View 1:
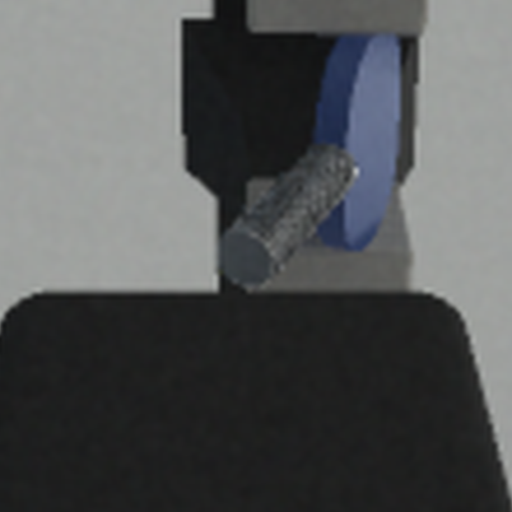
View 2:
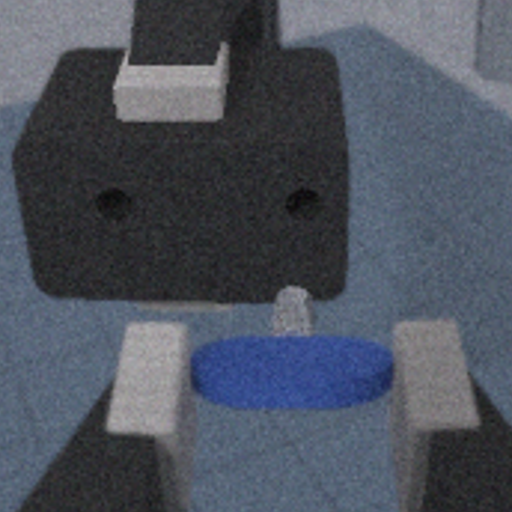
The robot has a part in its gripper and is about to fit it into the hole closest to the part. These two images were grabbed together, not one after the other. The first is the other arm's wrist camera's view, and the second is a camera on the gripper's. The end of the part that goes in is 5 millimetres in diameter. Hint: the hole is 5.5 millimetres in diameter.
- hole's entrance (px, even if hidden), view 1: (294, 377)
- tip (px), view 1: (244, 260)
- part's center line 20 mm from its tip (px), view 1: (338, 159)
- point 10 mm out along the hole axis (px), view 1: (289, 296)
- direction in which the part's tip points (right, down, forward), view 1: [-0.41, 0.33, -0.85]
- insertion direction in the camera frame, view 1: [0.00, 0.38, -0.92]
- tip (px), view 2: (293, 304)
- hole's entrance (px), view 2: (304, 205)
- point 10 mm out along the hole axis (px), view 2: (306, 246)
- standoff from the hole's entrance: 18 mm
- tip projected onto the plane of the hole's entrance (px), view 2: (292, 222)
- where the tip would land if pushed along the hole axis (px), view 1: (246, 400)
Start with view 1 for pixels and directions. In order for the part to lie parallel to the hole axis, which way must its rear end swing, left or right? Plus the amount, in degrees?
24° left
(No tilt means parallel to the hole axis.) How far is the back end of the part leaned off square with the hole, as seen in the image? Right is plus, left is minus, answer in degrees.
24°
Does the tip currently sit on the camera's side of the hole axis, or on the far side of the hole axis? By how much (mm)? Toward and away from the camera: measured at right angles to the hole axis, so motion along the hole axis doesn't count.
2 mm to the far side
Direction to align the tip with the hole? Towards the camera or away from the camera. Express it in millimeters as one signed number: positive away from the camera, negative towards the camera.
-2
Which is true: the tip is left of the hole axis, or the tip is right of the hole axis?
left
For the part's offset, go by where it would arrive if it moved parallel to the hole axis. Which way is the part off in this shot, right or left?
It's off to the left.
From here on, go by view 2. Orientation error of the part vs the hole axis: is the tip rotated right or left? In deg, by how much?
0°
